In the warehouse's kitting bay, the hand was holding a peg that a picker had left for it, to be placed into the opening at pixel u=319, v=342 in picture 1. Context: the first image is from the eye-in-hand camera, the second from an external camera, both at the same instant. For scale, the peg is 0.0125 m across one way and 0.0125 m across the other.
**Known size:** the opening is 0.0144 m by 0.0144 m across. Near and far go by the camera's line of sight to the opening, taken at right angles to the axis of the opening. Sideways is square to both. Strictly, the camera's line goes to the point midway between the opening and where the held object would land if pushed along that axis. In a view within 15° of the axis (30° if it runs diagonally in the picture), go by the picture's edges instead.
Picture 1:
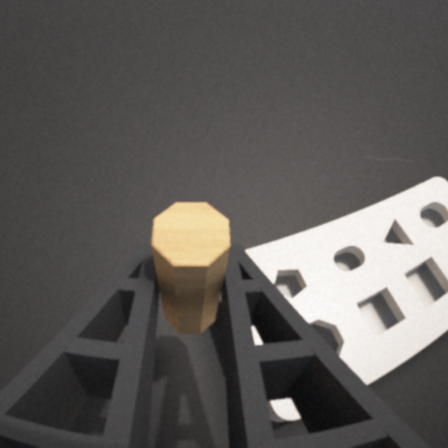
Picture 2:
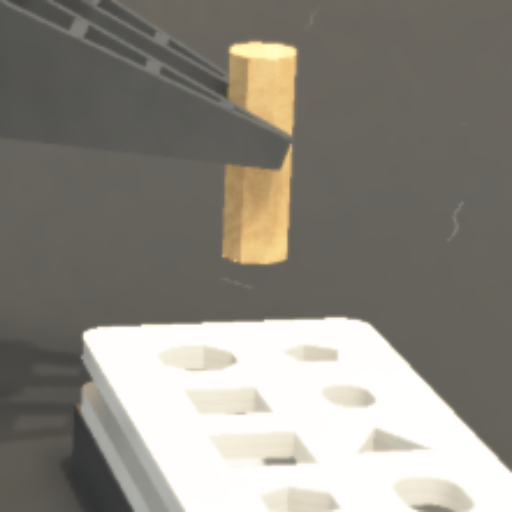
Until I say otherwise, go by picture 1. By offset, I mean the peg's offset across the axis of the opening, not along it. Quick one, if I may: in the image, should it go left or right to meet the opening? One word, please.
right
